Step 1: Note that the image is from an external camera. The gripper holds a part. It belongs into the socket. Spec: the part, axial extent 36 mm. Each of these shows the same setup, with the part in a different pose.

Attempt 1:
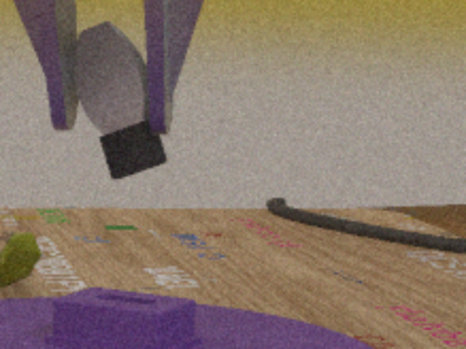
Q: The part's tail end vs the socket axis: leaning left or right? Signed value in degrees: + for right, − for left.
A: -19
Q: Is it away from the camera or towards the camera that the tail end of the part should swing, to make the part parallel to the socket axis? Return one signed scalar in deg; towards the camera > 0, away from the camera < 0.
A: 11
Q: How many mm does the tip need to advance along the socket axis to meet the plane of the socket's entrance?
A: 30 mm

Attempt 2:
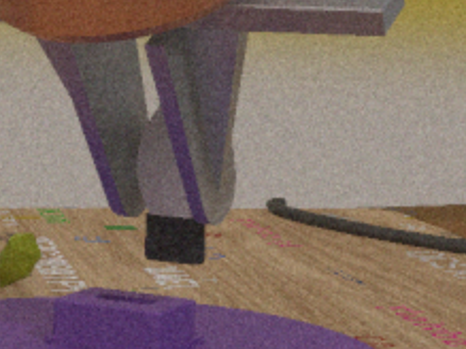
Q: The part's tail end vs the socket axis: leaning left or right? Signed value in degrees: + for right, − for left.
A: -1
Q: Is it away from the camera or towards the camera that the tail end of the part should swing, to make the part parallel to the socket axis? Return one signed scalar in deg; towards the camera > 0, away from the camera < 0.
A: -2
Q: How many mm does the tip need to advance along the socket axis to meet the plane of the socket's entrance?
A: 11 mm

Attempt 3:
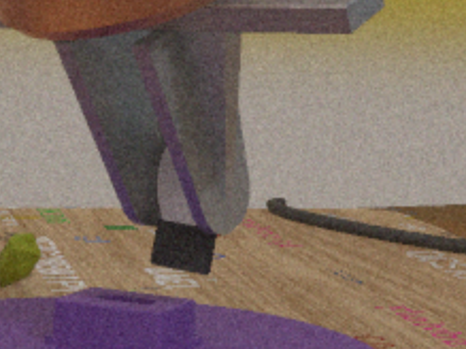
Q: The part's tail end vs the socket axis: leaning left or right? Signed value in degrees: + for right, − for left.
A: 9
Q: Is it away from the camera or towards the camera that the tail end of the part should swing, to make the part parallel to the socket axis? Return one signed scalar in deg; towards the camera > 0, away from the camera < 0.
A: 8
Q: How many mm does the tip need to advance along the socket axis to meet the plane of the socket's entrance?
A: 9 mm

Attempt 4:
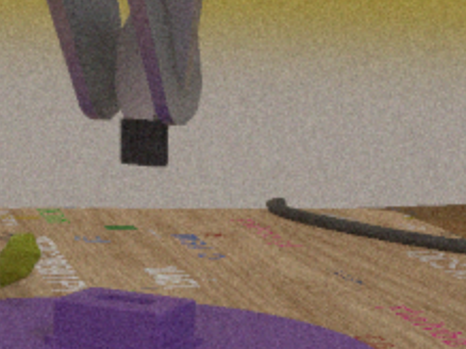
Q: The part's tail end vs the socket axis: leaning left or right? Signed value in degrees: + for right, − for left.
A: -1
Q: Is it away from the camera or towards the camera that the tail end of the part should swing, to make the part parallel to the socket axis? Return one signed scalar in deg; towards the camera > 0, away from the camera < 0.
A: 2
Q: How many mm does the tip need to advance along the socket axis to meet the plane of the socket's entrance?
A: 32 mm

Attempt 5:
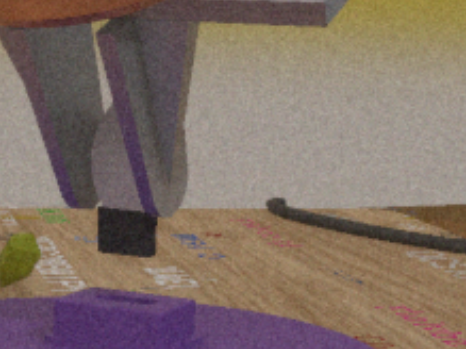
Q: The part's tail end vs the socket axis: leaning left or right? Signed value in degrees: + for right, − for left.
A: 0
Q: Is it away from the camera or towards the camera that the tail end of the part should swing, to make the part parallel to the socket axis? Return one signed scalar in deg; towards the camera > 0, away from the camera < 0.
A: 0
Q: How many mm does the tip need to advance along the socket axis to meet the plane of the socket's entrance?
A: 11 mm

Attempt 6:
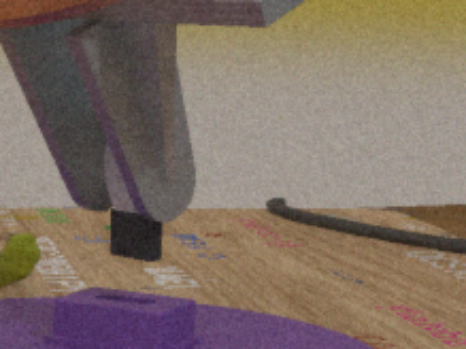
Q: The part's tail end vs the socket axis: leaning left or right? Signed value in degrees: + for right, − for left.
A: 0
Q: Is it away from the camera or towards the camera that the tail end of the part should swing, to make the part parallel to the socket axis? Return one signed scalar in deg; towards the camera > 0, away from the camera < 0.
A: 0
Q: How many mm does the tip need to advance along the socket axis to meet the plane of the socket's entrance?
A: 10 mm

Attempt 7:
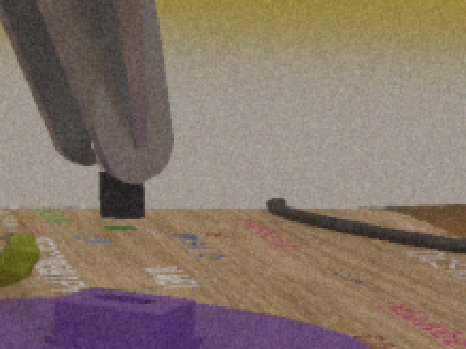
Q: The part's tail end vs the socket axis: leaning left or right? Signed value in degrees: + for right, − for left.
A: -4
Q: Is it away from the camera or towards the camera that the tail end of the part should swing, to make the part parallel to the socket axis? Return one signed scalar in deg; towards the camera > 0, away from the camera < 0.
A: 5
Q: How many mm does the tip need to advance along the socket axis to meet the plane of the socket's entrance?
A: 20 mm
